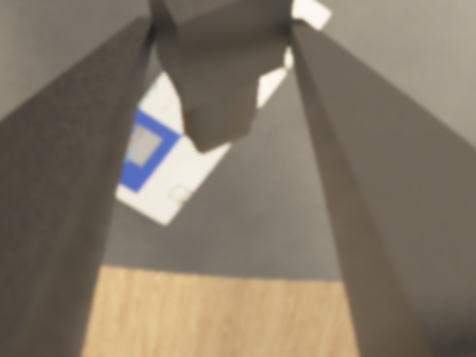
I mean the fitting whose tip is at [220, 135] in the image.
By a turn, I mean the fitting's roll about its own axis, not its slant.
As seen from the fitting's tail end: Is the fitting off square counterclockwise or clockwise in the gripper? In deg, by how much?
counterclockwise, 26.6°
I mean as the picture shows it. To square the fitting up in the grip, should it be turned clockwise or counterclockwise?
clockwise
